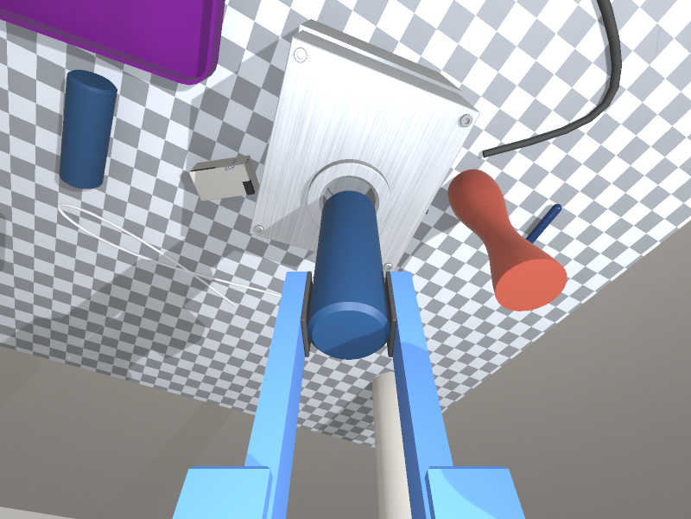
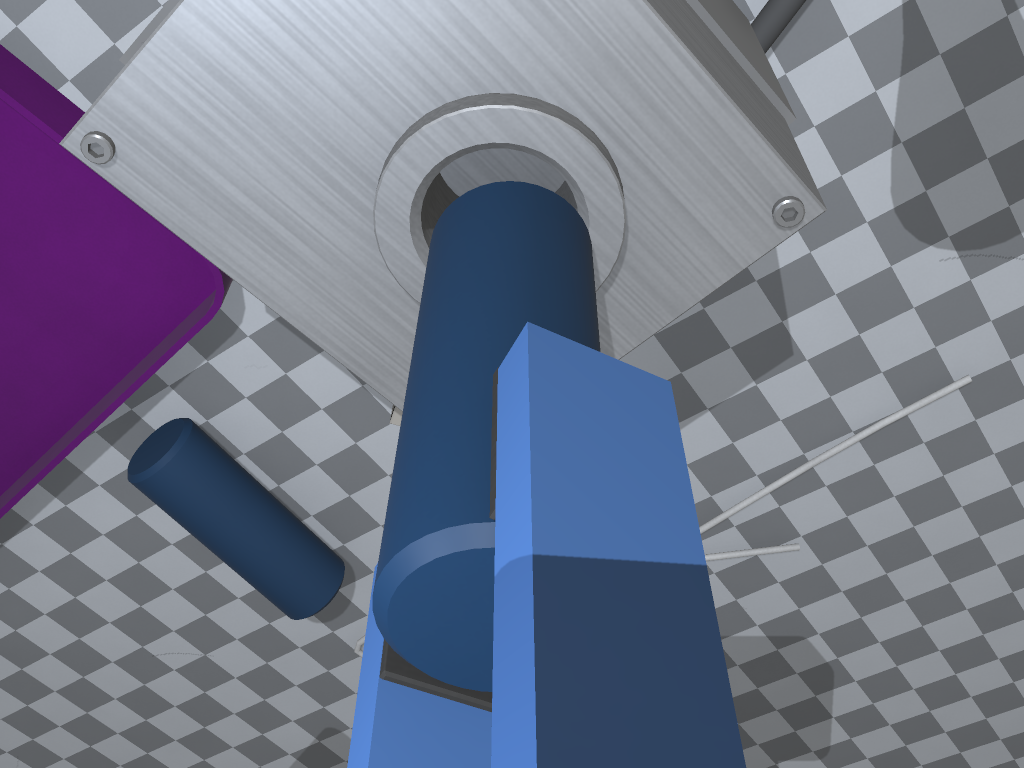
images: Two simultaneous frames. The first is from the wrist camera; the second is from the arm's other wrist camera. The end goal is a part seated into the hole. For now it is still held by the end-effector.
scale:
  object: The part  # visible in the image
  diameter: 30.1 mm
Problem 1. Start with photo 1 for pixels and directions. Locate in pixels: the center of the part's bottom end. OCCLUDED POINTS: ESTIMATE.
(348, 213)

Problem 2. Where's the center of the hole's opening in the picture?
(349, 204)

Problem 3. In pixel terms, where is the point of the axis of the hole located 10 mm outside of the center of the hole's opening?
(349, 212)

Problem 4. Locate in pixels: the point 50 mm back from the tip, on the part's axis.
(348, 268)

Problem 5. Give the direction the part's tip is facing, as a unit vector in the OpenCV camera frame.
[0.00, -0.59, 0.80]

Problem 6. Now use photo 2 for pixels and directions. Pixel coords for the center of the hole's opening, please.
(499, 226)

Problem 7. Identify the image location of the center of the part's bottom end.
(511, 249)

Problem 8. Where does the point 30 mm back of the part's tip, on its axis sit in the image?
(507, 341)

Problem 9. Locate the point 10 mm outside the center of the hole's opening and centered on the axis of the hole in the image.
(497, 253)

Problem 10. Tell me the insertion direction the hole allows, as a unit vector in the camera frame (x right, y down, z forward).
[0.02, -0.60, 0.80]

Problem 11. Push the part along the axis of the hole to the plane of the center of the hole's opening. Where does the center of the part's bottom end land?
(511, 233)

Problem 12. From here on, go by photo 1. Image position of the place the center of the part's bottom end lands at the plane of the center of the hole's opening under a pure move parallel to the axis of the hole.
(348, 208)

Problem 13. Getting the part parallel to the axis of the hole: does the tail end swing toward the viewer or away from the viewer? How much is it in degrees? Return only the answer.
0.0 degrees

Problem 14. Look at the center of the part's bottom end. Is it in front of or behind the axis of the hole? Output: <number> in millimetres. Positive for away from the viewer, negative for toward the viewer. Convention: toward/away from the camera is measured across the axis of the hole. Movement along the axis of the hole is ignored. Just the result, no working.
2.7

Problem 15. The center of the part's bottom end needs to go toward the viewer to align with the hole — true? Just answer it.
yes

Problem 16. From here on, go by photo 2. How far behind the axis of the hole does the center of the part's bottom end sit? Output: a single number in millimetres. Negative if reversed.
1.3
